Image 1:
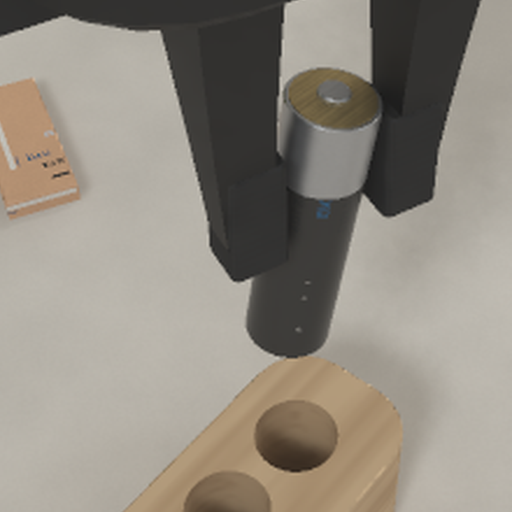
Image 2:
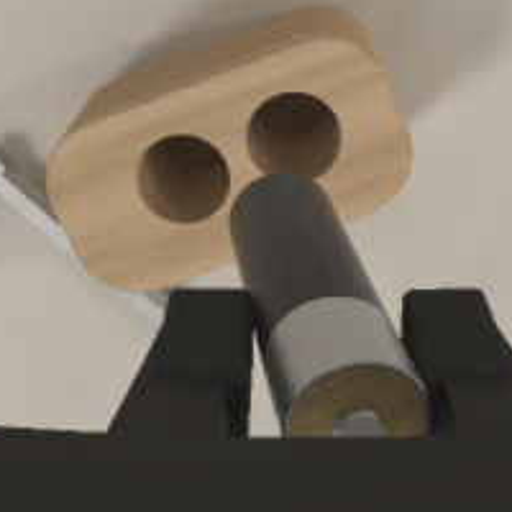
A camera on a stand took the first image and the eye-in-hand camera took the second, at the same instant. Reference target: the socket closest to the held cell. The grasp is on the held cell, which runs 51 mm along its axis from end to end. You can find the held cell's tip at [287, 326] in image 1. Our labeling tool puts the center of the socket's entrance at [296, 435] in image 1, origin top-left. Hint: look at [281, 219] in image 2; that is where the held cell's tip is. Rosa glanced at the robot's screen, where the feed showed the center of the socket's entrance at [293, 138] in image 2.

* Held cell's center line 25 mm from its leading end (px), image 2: [312, 305]
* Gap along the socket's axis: 35.9 mm
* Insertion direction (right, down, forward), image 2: [-0.04, -0.22, 0.98]
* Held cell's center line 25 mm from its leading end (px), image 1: [308, 222]
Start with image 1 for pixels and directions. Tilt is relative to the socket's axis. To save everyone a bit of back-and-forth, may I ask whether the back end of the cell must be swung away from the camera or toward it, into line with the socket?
Toward
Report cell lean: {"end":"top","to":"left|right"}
{"end":"top","to":"right"}
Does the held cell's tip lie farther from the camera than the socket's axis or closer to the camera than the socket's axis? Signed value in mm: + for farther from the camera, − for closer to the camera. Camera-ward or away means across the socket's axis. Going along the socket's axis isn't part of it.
-1.3
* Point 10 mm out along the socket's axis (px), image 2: [294, 156]
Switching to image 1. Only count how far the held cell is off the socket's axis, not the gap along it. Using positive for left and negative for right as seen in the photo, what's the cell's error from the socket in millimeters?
+1.4 mm
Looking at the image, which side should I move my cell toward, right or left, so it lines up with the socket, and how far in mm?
Right, 1.4 mm
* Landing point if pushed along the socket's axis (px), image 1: [288, 441]
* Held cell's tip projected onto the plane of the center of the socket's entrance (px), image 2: [282, 141]
